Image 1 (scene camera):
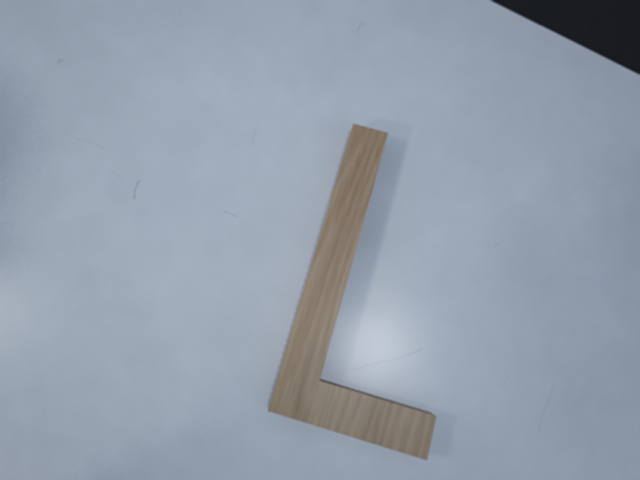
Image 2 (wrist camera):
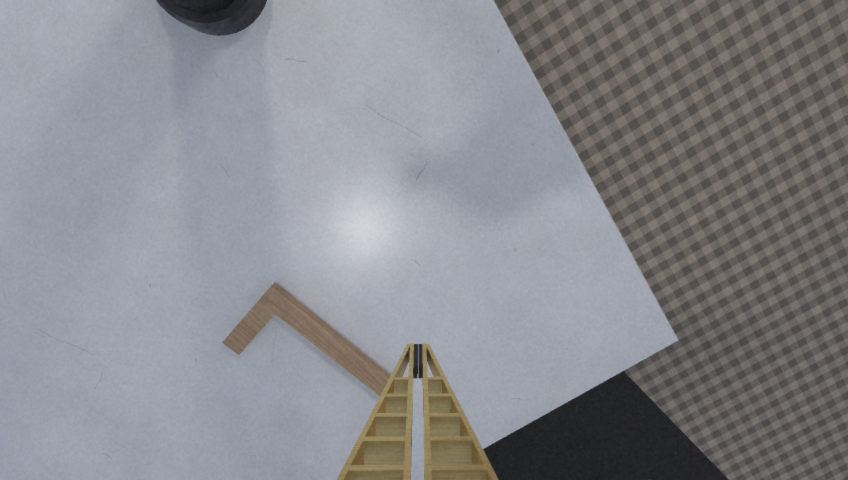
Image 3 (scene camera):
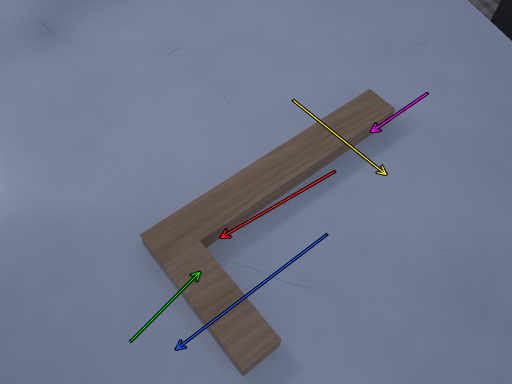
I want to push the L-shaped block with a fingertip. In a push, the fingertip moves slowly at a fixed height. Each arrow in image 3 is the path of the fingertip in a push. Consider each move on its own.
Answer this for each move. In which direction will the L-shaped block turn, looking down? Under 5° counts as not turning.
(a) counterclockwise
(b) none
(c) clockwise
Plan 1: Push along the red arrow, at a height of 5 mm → b
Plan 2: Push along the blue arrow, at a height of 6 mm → c
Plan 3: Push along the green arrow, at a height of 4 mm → b
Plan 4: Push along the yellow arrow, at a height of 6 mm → c
